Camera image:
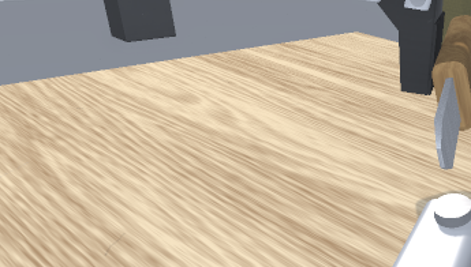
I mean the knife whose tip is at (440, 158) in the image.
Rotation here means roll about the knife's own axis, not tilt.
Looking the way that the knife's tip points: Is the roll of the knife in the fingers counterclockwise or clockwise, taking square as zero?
clockwise

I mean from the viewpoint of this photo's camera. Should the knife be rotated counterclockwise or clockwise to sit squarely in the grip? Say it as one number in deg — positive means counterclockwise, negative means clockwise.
-16.4
